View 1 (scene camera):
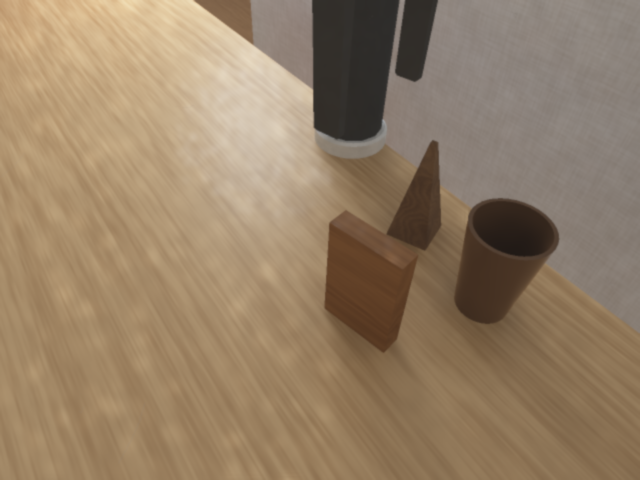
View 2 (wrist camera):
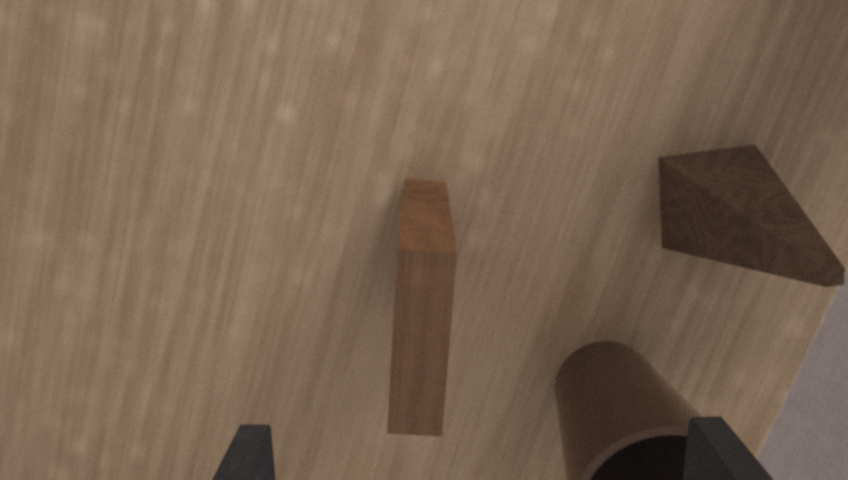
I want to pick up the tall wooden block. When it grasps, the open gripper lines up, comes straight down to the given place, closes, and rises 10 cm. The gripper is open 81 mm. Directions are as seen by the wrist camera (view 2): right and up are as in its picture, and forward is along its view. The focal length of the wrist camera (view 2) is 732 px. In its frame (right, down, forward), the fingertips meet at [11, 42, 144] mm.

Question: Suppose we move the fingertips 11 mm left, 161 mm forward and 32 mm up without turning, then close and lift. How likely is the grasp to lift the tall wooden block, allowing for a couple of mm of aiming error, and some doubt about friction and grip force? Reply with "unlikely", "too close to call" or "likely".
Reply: likely

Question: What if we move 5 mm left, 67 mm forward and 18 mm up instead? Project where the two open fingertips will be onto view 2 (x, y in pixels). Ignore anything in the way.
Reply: [303, 325] and [585, 320]
